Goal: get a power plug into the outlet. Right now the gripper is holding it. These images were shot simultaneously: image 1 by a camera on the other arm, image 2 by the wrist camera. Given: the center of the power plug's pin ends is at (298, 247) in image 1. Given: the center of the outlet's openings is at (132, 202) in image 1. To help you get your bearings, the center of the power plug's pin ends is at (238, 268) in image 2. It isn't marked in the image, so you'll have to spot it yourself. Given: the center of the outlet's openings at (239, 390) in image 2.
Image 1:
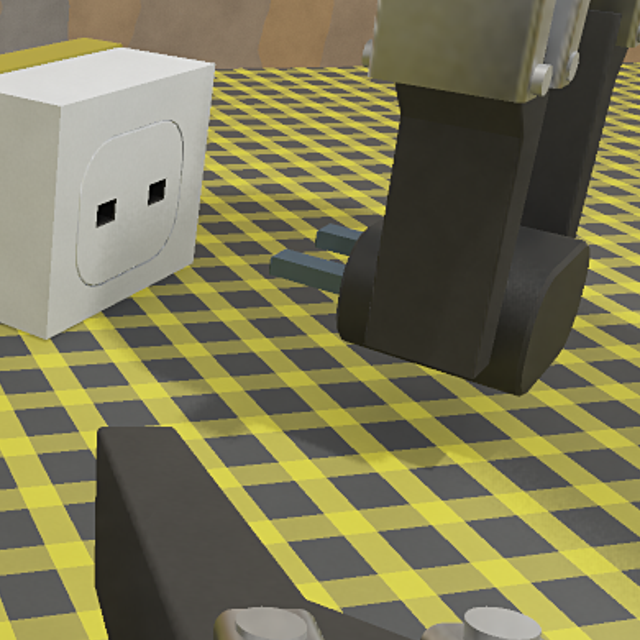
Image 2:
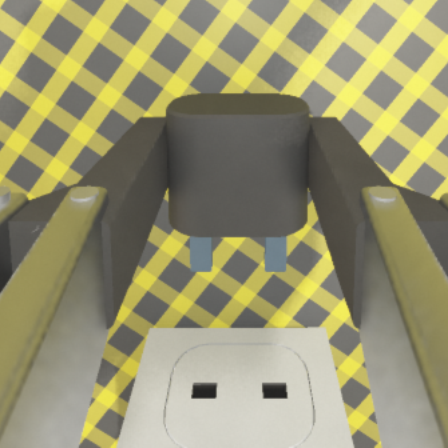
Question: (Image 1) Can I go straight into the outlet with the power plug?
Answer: Yes. It's lined up and straight, so guide it straight in.
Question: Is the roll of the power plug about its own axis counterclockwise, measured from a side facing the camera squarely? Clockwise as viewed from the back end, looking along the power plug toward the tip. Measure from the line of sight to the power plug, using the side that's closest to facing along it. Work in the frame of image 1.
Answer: Yes
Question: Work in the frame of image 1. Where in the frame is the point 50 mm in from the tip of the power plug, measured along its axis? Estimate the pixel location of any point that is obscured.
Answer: (550, 316)
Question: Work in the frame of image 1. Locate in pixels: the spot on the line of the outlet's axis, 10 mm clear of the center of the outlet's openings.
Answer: (169, 212)
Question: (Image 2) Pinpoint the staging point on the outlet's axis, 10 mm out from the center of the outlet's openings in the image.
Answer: (239, 362)
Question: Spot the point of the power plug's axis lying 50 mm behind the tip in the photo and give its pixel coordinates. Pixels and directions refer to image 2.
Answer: (238, 106)
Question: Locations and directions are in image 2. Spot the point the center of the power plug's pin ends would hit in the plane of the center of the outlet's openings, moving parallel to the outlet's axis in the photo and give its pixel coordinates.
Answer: (239, 390)
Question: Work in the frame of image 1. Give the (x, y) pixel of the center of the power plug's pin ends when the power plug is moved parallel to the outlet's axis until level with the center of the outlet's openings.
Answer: (132, 202)
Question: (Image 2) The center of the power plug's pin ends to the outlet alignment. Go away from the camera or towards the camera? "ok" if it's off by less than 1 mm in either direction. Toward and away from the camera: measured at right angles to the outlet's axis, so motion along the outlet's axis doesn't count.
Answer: ok
